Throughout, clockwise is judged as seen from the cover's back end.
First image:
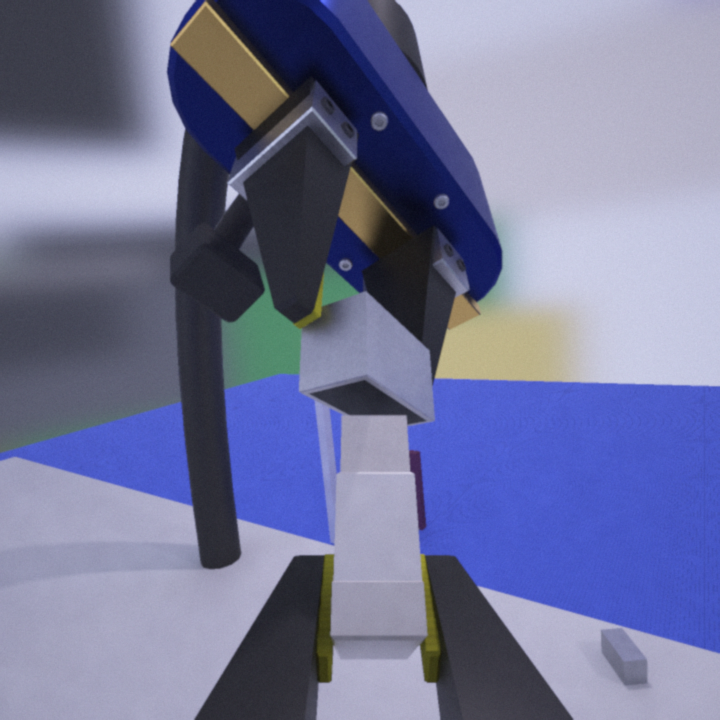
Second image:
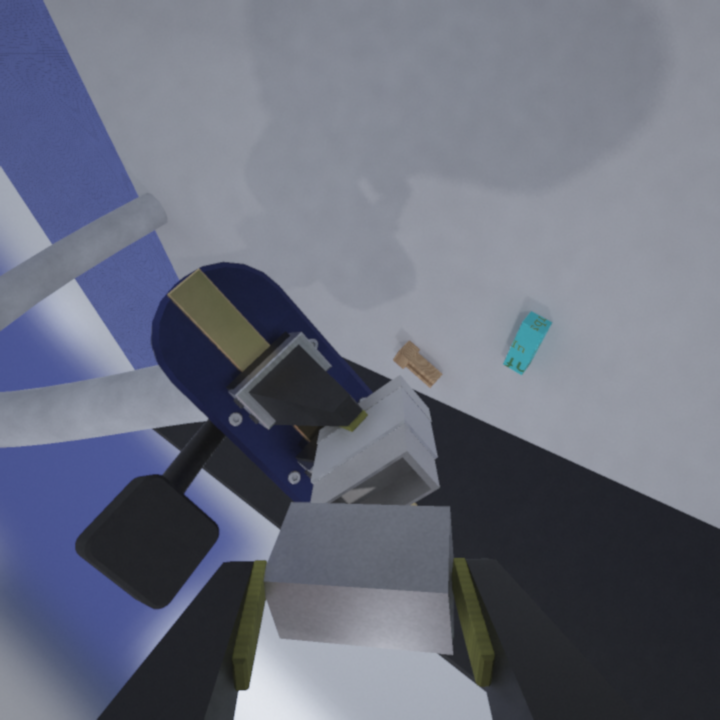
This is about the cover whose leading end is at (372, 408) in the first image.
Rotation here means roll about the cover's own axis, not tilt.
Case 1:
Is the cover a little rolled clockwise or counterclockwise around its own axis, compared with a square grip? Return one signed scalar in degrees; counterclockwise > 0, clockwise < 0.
9
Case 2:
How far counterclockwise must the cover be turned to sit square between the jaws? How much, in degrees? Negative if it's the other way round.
-9
